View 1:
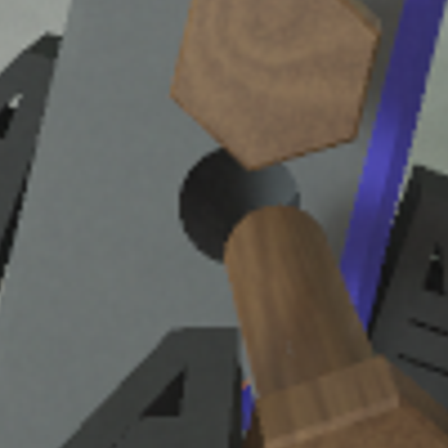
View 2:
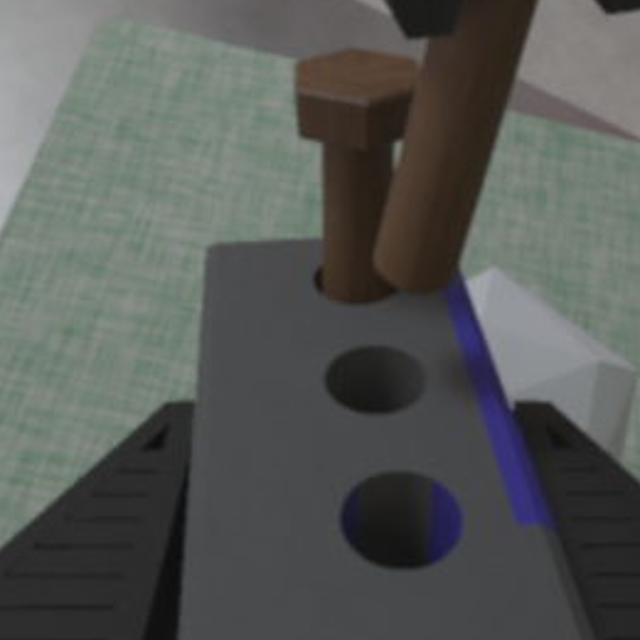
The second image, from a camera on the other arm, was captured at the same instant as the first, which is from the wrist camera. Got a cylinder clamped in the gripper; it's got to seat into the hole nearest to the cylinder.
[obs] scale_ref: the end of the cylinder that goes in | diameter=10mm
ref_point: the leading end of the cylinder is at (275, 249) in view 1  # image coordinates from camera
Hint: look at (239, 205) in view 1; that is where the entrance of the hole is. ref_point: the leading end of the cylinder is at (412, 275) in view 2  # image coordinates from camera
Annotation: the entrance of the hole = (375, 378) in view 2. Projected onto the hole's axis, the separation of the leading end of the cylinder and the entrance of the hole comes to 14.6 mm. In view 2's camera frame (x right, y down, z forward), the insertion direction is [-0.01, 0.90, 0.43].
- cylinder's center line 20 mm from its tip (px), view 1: (304, 339)
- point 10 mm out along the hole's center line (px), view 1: (233, 232)
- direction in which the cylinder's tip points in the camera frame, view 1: [-0.17, -0.14, 0.97]
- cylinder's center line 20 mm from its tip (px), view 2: (452, 129)
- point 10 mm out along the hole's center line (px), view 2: (376, 313)
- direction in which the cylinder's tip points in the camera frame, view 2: [-0.20, 0.87, 0.45]
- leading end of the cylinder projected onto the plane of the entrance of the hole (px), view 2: (408, 372)
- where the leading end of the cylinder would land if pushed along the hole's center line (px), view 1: (280, 208)
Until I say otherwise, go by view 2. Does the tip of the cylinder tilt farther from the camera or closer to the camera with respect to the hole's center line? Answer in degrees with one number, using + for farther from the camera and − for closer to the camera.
1
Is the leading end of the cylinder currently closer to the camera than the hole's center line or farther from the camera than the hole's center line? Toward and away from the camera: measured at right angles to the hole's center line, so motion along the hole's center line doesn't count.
farther
